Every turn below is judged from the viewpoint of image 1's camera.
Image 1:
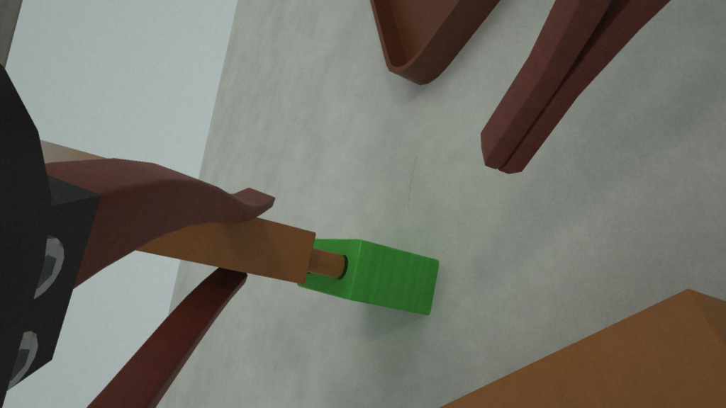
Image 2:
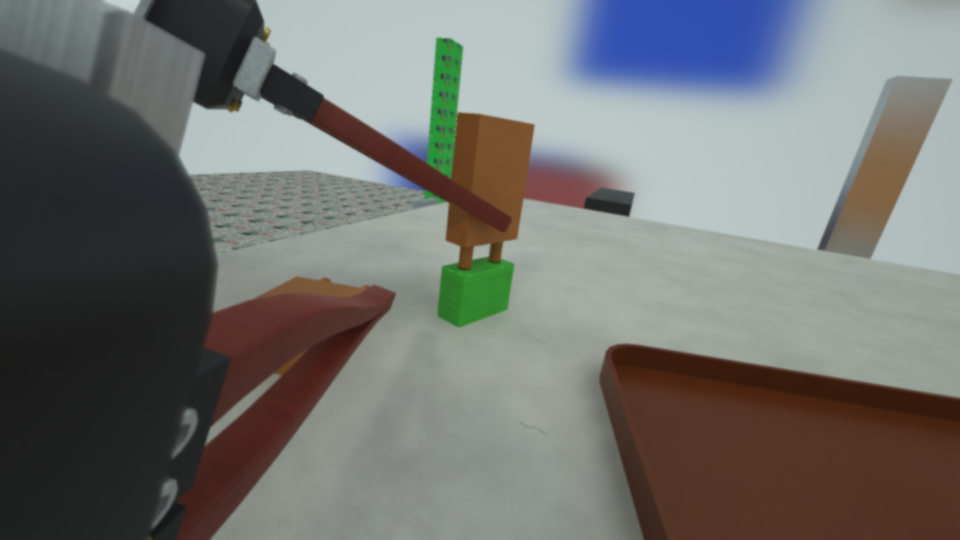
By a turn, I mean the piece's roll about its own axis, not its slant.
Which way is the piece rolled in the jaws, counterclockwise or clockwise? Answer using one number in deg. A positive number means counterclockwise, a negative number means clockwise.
20.5
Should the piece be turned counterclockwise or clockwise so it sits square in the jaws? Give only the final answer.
clockwise
